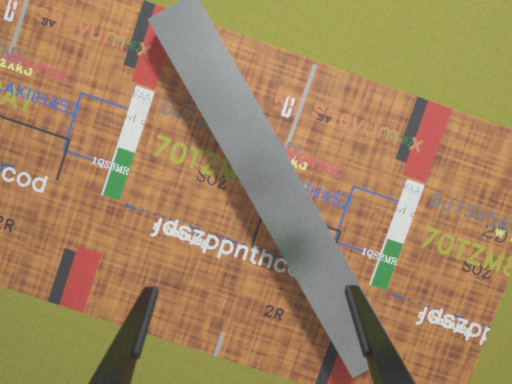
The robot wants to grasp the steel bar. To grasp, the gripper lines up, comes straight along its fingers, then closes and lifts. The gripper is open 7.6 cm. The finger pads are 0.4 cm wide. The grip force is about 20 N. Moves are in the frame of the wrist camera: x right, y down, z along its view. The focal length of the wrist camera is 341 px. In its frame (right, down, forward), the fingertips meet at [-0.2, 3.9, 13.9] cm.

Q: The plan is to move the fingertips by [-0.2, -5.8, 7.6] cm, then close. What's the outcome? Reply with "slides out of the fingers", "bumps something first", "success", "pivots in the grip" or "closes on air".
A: slides out of the fingers
